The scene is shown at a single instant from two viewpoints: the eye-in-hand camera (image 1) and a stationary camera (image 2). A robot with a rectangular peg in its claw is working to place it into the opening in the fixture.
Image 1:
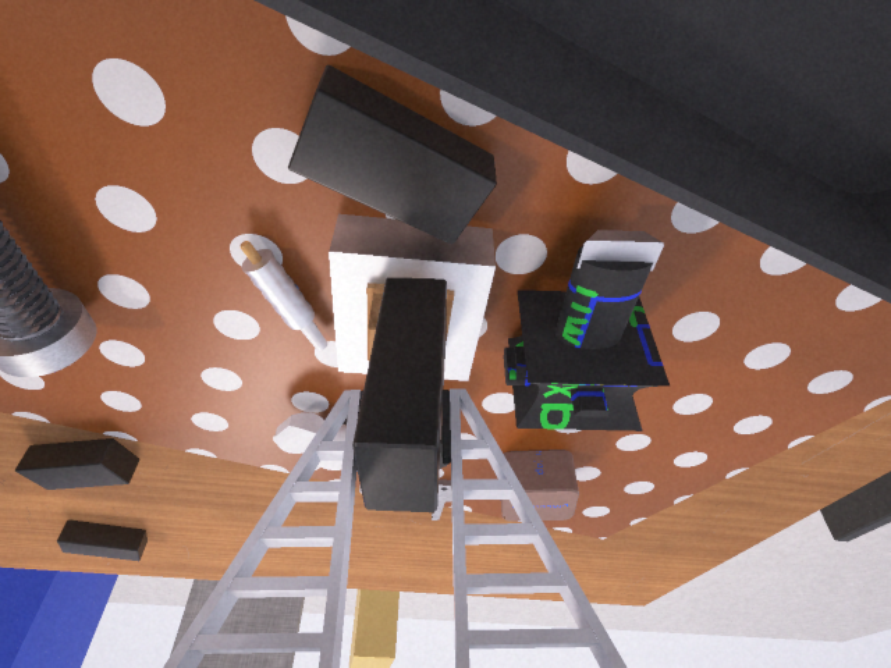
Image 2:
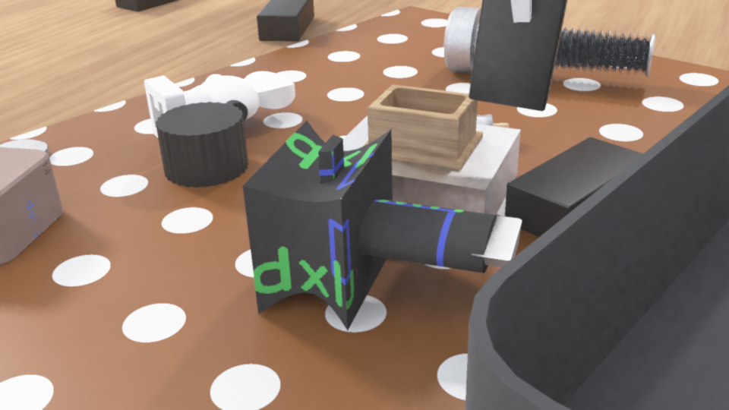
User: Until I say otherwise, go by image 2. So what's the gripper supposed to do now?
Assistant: Tilt the rectangular peg's rear end 6° left, pivoting on its leading end. Twist it 6° clockwise, as seen from its rear end. Move the rectangular peg 27.2 mm left and 9.8 mm away from the camera. Then slide it straight in.
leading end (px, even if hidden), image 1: (417, 313)
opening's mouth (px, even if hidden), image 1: (404, 364)
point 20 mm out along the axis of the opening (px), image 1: (400, 421)
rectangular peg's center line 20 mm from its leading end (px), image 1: (410, 370)
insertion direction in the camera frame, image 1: [0.01, -0.75, 0.66]
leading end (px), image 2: (508, 97)
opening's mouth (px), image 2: (423, 100)
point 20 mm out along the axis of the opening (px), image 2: (423, 41)
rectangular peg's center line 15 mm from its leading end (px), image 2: (516, 51)
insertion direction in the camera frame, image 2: [0.03, 0.87, 0.49]
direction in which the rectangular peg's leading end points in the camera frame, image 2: [-0.07, 0.87, 0.49]
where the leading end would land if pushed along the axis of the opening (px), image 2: (507, 113)
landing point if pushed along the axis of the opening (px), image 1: (418, 298)
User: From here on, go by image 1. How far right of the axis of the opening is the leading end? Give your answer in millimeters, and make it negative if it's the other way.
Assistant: +2.5
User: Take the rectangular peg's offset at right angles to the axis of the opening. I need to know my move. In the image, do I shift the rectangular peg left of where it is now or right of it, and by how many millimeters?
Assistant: Left of it, 2.5 mm
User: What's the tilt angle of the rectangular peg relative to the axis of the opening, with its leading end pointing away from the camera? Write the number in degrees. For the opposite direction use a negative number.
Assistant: +5
